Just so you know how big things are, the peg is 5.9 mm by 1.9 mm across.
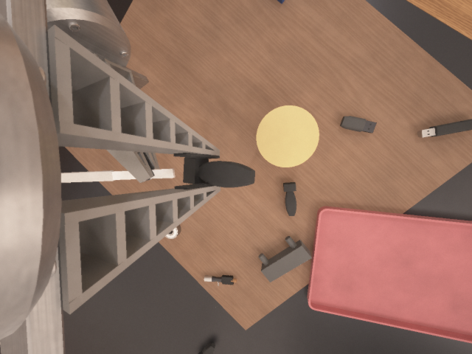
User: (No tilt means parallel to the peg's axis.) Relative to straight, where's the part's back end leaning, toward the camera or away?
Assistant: It's leaning toward the camera.
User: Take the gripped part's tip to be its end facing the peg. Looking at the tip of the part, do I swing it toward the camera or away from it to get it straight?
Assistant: Toward
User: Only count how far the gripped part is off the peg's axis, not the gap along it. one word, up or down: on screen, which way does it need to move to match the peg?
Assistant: down
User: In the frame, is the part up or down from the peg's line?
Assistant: It's up from the line in the frame.
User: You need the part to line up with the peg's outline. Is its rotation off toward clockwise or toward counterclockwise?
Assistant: It's off toward clockwise.
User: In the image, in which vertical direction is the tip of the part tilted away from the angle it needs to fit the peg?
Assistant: Up
